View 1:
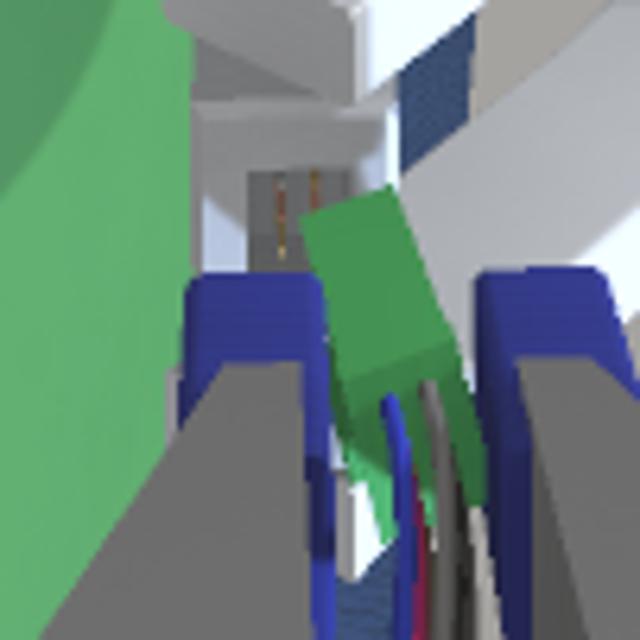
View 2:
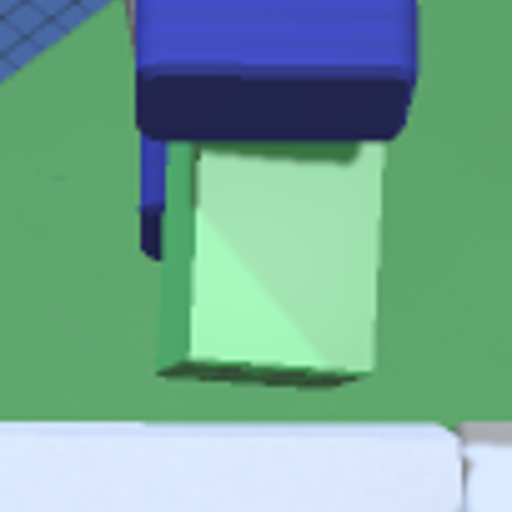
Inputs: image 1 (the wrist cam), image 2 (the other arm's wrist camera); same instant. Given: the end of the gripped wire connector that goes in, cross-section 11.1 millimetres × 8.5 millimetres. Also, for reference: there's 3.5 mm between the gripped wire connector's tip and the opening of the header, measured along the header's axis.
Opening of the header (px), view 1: (299, 234)
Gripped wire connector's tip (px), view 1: (360, 259)
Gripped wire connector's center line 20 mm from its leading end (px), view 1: (416, 432)
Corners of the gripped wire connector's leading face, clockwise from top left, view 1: (297, 215), (392, 181), (423, 303), (328, 339)
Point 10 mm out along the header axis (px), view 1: (302, 317)
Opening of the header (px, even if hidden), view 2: (256, 453)
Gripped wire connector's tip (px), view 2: (261, 377)
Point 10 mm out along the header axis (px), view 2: (257, 296)
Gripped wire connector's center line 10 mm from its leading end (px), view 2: (270, 210)
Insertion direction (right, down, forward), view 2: [-0.01, 0.98, -0.17]
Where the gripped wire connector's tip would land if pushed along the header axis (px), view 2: (261, 433)
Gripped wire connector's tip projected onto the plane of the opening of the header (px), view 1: (358, 232)

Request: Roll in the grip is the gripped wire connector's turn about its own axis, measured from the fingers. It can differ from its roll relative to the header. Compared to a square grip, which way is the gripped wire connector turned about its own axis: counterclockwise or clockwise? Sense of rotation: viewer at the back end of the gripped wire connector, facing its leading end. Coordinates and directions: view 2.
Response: Counterclockwise

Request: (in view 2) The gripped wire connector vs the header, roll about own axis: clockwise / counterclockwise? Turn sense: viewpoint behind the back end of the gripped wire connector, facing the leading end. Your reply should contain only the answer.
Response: Counterclockwise

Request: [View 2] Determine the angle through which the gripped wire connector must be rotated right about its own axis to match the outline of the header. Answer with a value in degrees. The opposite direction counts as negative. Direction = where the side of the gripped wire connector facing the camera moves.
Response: -14

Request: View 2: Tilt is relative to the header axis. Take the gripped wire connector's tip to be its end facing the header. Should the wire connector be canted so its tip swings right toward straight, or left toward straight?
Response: Right

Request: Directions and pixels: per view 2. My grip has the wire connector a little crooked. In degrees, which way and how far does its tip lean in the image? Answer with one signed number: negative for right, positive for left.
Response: 3°

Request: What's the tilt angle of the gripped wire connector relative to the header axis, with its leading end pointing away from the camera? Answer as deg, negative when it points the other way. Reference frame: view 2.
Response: +8

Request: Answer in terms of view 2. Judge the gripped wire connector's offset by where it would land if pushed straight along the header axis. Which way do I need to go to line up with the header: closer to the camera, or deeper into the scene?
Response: Deeper into the scene.

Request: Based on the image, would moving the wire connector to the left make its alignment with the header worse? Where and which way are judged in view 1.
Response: No
